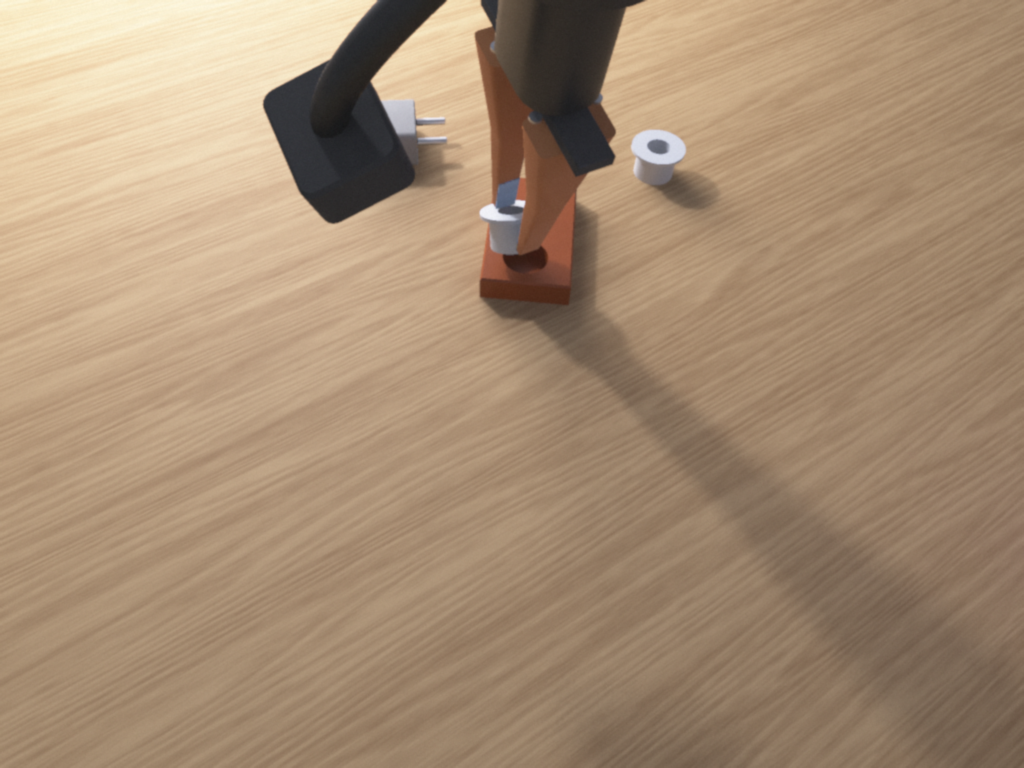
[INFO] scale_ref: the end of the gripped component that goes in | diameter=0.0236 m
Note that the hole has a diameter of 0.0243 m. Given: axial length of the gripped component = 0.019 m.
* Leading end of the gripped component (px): (513, 246)
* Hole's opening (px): (525, 256)
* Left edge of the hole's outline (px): (502, 255)
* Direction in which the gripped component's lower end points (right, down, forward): [0.06, 0.86, 0.50]
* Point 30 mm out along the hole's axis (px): (528, 213)
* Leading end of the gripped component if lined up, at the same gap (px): (526, 242)
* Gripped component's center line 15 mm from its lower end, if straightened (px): (514, 224)
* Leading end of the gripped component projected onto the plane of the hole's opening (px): (512, 260)
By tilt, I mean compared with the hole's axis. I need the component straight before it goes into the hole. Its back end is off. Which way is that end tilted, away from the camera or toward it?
Away from the camera.
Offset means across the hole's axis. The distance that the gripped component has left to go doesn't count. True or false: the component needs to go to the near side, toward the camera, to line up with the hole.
False
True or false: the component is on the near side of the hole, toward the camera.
True
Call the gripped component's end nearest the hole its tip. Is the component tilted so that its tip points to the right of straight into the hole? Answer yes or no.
yes
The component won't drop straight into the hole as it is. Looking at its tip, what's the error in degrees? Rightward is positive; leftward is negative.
+7°
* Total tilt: 25°
